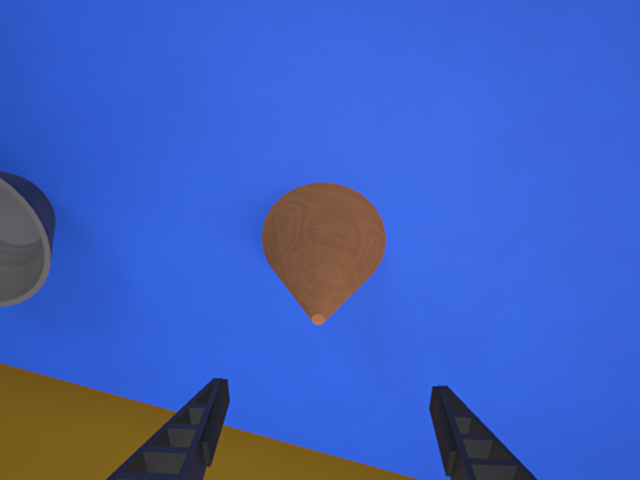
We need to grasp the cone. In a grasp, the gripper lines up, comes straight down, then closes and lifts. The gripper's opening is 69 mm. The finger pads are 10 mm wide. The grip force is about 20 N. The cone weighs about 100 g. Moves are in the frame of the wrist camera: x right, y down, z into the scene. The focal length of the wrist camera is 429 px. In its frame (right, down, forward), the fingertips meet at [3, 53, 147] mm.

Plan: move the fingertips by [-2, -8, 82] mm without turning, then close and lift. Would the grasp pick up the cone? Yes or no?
No
